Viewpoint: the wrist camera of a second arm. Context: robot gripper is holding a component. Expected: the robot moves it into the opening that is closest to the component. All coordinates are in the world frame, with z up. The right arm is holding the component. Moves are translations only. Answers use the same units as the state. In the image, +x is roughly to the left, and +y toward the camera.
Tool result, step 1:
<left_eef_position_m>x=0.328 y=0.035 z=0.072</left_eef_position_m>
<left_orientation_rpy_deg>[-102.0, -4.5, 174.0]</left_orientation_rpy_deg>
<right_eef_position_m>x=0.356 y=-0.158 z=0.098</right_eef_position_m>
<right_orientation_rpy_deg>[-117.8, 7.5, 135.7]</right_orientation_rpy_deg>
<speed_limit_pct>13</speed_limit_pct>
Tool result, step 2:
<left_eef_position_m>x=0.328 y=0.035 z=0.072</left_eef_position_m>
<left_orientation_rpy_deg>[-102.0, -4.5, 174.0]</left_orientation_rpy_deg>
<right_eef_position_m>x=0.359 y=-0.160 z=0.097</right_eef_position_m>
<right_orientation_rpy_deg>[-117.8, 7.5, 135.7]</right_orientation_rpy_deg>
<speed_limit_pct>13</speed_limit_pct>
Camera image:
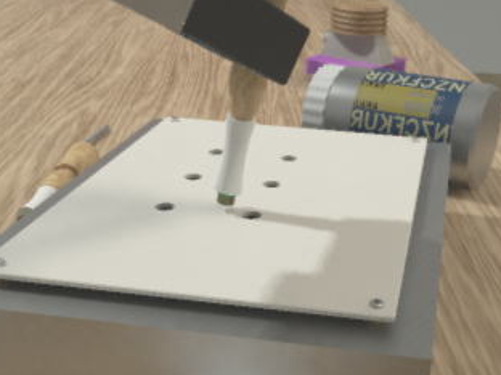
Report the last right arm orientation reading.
[-117.8, 7.5, 135.7]
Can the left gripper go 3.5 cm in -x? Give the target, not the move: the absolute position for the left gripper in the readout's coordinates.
x=0.293 y=0.035 z=0.072
